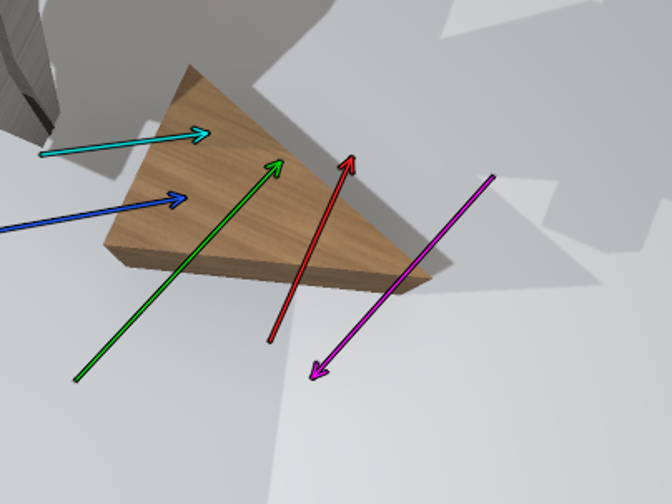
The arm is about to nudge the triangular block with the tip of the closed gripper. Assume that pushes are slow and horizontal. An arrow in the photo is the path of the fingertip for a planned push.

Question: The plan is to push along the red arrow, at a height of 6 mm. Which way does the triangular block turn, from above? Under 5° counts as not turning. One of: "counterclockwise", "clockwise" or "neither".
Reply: counterclockwise
